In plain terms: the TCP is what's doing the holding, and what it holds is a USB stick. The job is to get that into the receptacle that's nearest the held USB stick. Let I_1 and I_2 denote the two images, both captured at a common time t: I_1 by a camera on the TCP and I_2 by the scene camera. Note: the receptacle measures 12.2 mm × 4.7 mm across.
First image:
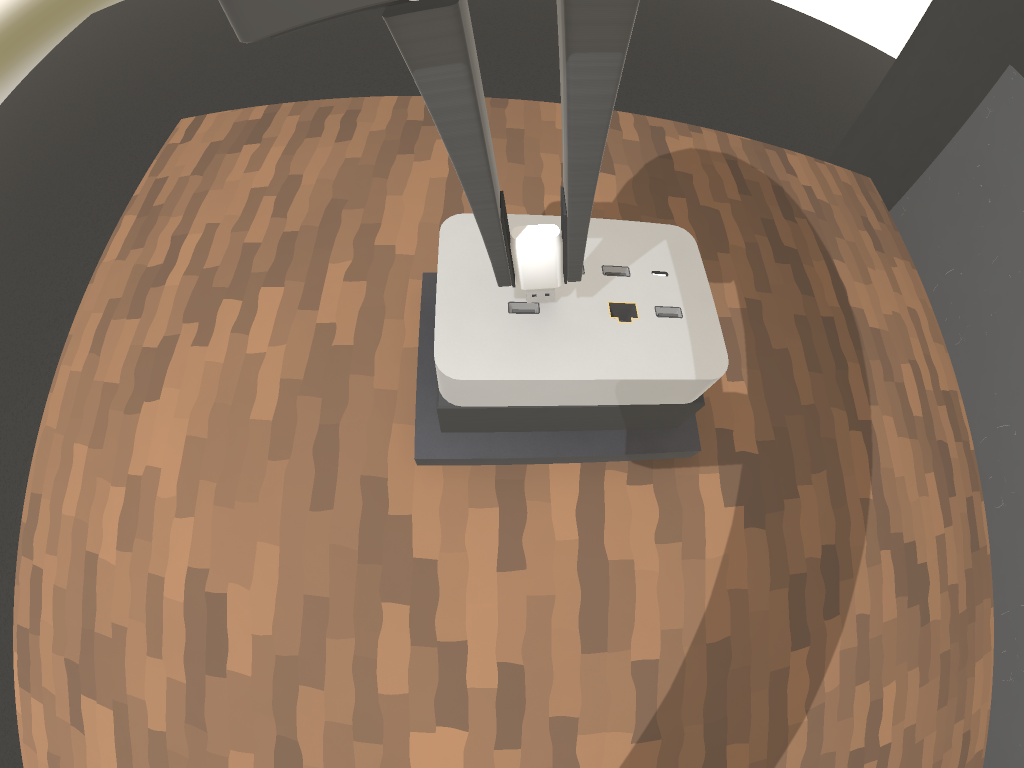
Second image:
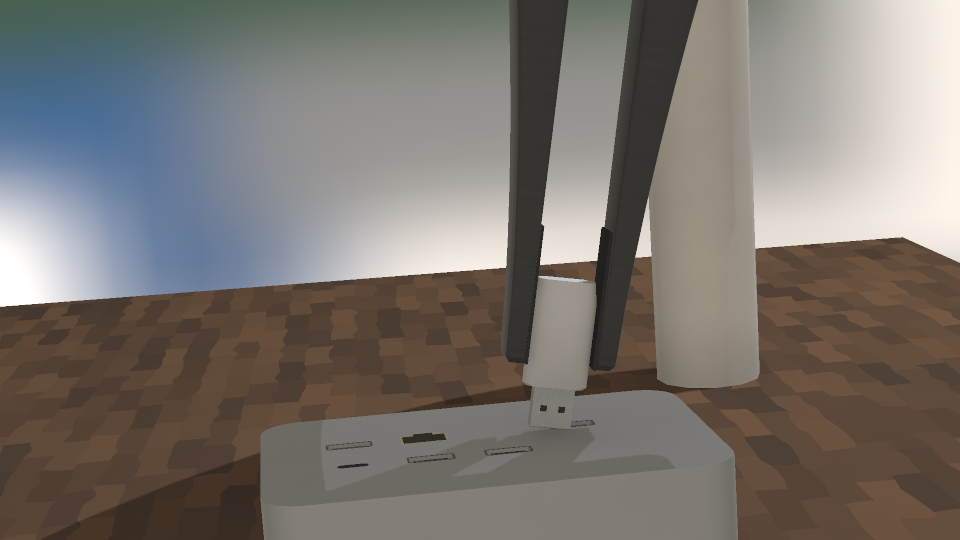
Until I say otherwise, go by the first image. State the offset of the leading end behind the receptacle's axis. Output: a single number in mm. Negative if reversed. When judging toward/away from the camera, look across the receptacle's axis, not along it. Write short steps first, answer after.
The first image: leading end at (541, 297), receptacle at (523, 307)
The second image: leading end at (549, 426), receptacle at (571, 424)
Let g be the gap along the axis, d the offset away from the first image's camera, and s the offset to the right in the first image
s ≈ 6.1 mm
In the first image it looks 5.6 mm out along the axis: 0.54 g + 0.84 d - 0.02 s = 5.6
In the second image it looks -0.3 mm out along the axis: 0.97 g - 0.26 d + 0.02 s = -0.3
Solving: g = 1.2 mm, d = 6.0 mm
So: 6.0
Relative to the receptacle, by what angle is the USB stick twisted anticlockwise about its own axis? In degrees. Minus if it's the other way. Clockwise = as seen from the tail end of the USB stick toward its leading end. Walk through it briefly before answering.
Across its leading end, its midline runs from (526, 298) to (555, 296)
Matched to the receptacle, that would run from (526, 299) to (555, 296)
So it's rolled about 1° clockwise
So: -1
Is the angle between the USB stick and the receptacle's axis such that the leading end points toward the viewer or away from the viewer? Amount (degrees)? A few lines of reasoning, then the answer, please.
Leading end at (541, 297)
30 mm back along its center line: (537, 254)
If it were straight, that would be at (552, 253)
The difference has a component of 3.5 px toward the viewer
At about 2.07 px/mm, that's 3.5 / 2.07 = 1.7 mm
Its tail end leans asin(1.7 / 30) = 3° that way, so its leading end points away from the viewer
So: 3 degrees away
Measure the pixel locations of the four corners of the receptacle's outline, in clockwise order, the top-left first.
(509, 302), (538, 303), (538, 312), (509, 312)
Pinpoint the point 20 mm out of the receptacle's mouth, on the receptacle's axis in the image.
(529, 280)
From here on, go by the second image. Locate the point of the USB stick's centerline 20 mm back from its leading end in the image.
(557, 358)
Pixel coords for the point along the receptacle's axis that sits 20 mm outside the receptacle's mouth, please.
(567, 357)
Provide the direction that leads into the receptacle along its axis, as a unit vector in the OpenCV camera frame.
[0.07, 0.98, 0.17]
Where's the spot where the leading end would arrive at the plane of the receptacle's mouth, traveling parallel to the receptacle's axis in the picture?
(549, 430)
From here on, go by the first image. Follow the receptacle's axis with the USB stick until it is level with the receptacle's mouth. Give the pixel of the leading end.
(540, 299)
